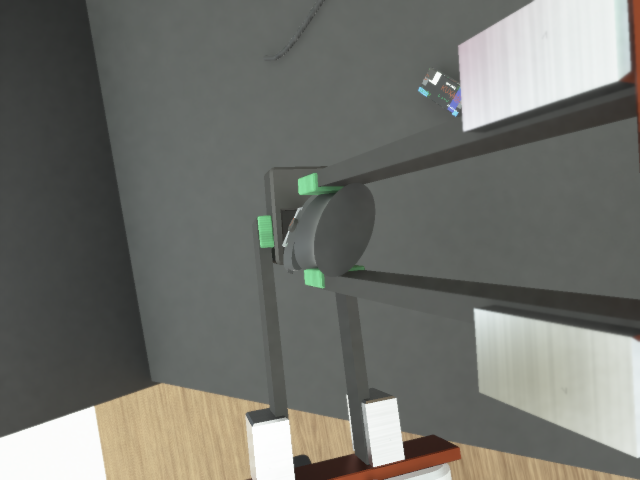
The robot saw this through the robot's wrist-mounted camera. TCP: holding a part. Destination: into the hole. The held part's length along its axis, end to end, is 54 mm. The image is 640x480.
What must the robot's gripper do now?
Twist the part 28 degrees anticlockwise, as seen from its rear end. Then push it straight in.

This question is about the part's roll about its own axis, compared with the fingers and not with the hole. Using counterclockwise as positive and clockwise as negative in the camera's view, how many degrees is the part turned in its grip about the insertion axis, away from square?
-28°

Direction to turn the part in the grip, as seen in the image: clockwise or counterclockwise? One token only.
counterclockwise

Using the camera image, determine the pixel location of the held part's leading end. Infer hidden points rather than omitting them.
x=300, y=231

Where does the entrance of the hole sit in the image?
x=297, y=232

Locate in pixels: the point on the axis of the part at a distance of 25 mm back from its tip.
x=317, y=230

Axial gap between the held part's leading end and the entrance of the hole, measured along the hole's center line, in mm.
Can't tell exactly from nearly end-on: about 0 to 17 mm. A side view would help.

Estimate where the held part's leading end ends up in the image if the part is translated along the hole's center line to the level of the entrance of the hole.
x=296, y=232

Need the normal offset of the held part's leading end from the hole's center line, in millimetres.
0.9
